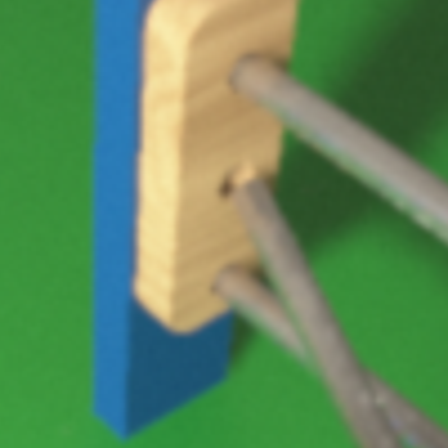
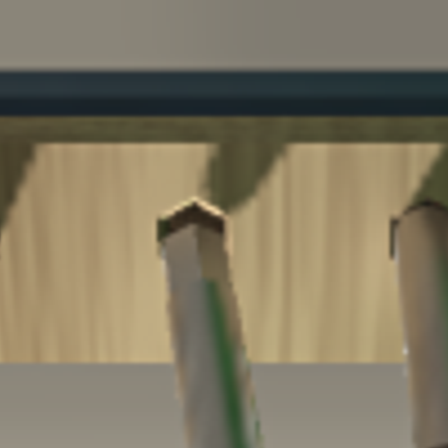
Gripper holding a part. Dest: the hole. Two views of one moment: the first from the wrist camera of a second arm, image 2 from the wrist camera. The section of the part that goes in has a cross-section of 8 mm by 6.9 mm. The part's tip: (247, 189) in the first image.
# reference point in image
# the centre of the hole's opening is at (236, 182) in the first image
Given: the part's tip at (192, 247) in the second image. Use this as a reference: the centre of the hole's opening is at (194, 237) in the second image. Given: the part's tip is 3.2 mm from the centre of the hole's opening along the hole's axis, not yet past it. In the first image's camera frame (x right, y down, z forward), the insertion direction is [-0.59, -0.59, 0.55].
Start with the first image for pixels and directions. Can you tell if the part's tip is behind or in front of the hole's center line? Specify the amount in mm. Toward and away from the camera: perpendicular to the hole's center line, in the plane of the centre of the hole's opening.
0.0 mm

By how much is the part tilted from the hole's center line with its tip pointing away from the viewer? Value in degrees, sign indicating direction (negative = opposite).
6

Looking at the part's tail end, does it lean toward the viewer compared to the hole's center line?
Yes

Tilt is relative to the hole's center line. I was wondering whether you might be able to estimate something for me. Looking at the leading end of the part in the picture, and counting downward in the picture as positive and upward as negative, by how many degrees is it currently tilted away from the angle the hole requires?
-20°

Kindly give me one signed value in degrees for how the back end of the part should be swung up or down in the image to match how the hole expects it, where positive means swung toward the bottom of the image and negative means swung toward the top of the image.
-20°

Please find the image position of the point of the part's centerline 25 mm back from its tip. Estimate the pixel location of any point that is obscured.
(295, 284)

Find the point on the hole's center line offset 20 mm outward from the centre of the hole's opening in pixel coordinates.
(305, 234)

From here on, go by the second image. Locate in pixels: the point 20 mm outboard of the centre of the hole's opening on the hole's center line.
(183, 304)

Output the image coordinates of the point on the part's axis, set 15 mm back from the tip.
(206, 336)

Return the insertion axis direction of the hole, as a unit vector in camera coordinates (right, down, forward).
[0.00, -0.44, 0.90]

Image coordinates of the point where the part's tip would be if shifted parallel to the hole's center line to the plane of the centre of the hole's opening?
(194, 237)

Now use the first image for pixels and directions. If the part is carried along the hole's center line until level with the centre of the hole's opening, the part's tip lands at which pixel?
(236, 181)
